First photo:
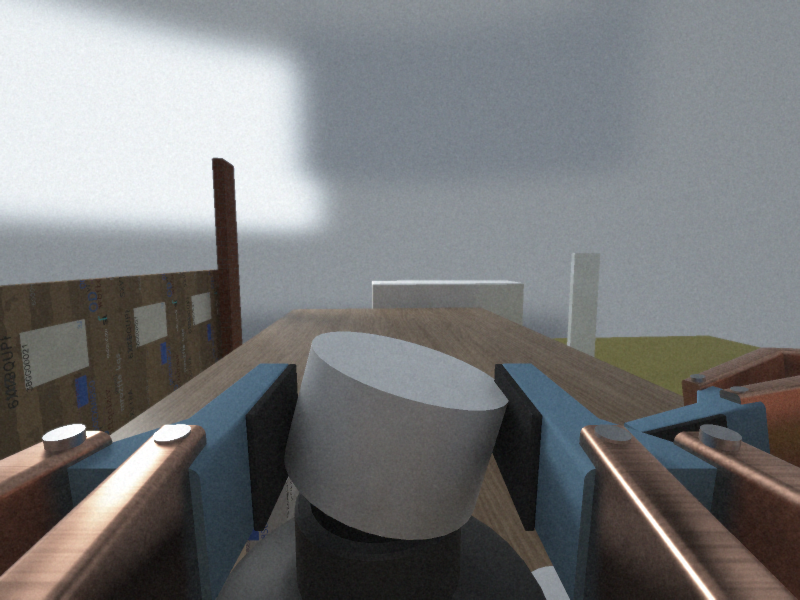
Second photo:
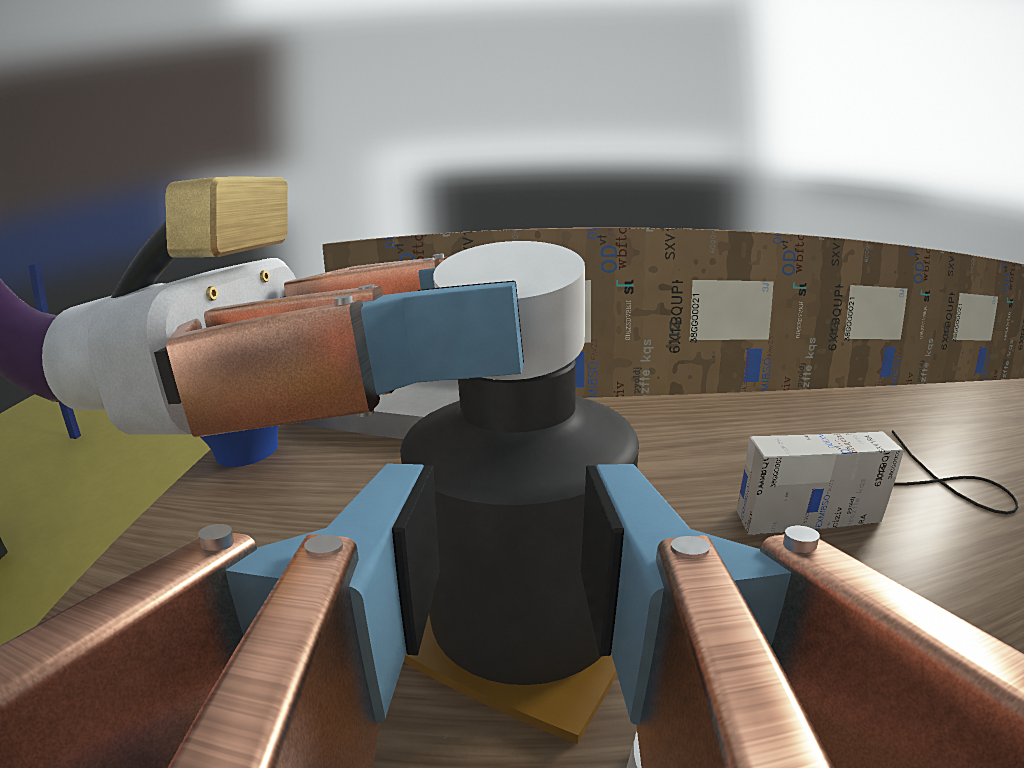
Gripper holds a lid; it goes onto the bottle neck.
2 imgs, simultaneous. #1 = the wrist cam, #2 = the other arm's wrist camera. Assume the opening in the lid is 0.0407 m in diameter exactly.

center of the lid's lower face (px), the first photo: (381, 466)
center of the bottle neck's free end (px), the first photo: (379, 493)
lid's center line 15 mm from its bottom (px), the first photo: (397, 407)
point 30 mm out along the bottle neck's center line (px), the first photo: (378, 371)
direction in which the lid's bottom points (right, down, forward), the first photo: [-0.26, 0.96, 0.11]
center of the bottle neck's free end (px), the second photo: (516, 360)
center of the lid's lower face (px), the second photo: (514, 340)
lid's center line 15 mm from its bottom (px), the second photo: (511, 298)
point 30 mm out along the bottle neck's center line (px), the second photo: (512, 269)
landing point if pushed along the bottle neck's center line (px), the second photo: (515, 360)
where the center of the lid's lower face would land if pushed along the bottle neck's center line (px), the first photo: (381, 493)
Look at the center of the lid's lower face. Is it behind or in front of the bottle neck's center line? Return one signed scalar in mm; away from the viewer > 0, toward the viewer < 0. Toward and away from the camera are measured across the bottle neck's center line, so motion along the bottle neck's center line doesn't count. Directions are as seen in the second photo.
-0.5
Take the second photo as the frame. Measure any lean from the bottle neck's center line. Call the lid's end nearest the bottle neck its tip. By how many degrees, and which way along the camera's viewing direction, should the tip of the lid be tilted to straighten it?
15° toward the camera
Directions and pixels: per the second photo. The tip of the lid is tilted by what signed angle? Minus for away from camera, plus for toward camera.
-15°
